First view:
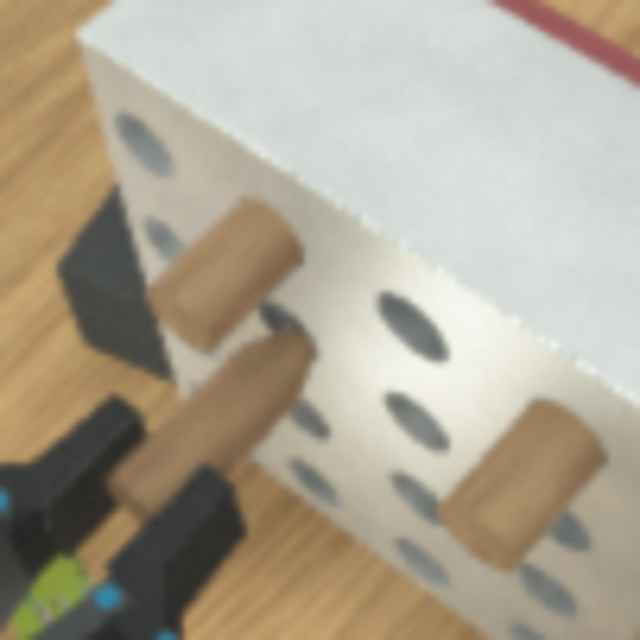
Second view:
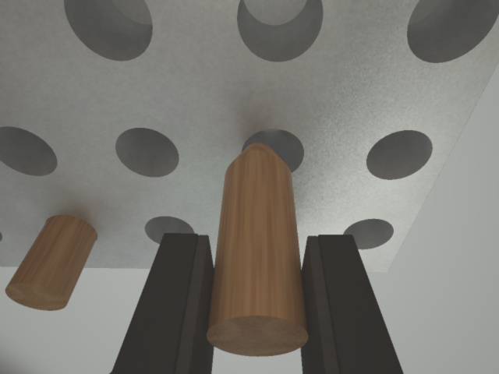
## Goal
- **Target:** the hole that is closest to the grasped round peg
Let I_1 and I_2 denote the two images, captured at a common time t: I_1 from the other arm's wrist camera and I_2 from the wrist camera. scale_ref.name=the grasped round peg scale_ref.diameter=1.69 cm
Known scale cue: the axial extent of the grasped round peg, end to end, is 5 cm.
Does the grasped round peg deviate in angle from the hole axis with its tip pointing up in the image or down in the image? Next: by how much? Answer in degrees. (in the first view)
0.0°
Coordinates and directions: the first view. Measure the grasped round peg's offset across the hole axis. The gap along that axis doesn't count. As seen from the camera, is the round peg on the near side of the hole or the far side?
near
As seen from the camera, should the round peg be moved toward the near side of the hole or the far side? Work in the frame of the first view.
far
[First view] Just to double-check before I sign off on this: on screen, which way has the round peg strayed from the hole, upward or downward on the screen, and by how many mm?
Downward, 3.6 mm
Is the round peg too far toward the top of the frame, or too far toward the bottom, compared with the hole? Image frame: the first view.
Too far toward the bottom
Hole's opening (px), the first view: [288, 331]
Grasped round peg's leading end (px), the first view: [301, 342]
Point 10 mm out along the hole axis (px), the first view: [255, 363]
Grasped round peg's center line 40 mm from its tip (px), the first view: [169, 476]
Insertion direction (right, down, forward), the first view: [0.62, -0.68, 0.39]
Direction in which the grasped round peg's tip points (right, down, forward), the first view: [0.62, -0.68, 0.39]
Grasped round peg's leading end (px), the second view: [258, 154]
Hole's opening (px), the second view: [272, 155]
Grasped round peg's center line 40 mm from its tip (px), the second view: [257, 286]
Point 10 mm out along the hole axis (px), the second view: [273, 179]
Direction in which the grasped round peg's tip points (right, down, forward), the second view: [0.02, -0.70, 0.72]
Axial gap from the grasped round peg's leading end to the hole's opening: 0.1 mm
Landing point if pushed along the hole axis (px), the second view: [258, 154]
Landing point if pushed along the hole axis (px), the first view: [302, 341]
